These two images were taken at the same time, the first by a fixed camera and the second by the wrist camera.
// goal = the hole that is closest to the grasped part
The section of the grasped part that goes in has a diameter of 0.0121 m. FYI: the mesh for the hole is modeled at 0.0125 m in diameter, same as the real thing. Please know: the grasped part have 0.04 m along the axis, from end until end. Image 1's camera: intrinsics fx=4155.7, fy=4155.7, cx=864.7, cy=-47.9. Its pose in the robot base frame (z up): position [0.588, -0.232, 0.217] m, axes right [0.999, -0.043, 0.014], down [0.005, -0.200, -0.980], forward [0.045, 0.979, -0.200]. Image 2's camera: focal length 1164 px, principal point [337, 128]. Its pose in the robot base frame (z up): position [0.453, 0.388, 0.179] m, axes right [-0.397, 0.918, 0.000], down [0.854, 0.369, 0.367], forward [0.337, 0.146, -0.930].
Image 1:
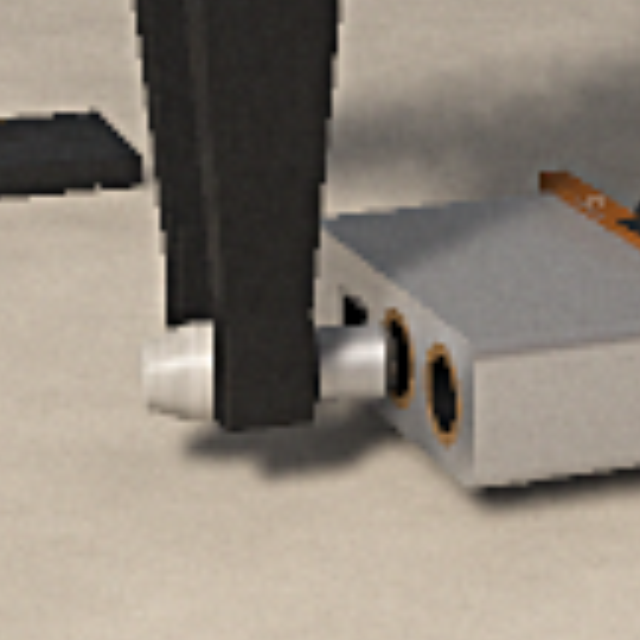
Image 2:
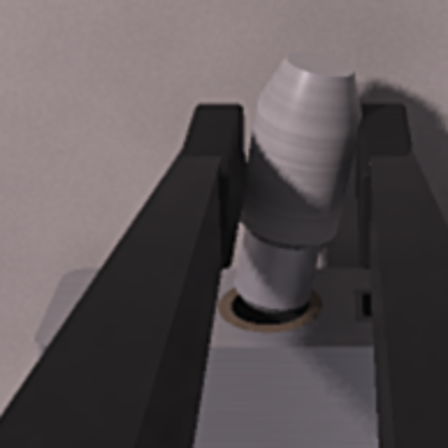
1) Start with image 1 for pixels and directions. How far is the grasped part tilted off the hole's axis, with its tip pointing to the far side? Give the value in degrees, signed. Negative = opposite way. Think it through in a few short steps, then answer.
If it were straight, the grasped part would be seen about 72° from end-on
It's seen about 83° from end-on
Its back end leans 83 - 72 = 11° to the far side, so its tip points to the near side
Final answer: -11
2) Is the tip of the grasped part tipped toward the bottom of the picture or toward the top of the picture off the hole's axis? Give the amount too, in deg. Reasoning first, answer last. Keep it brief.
Tip at [392, 360]
30 mm back along its center line: [204, 372]
If it were straight, that would be at [212, 382]
The difference has a component of 10.7 px toward the top of the picture
At about 6.31 px/mm, that's 10.7 / 6.31 = 1.7 mm
Its back end leans asin(1.7 / 30) = 3° that way, so its tip points toward the bottom of the picture
Final answer: 3° down
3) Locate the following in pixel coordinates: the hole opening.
[398, 358]
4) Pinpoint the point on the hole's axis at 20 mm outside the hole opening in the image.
[279, 373]
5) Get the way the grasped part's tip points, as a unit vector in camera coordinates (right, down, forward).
[0.97, -0.04, 0.24]
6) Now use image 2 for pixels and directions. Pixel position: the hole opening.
[270, 305]
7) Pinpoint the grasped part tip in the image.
[270, 298]
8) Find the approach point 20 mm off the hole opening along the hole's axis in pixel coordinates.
[267, 190]
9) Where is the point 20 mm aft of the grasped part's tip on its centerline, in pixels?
[294, 185]
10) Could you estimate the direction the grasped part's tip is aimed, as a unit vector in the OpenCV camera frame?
[-0.20, 0.91, 0.35]
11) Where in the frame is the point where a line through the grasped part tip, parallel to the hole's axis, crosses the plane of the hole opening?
[270, 304]
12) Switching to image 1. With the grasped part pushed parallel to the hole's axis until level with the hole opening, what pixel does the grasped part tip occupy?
[398, 359]
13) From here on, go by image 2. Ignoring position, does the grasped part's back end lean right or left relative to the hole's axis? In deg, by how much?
12° right
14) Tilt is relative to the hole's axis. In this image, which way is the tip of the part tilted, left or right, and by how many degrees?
Left, 12 degrees
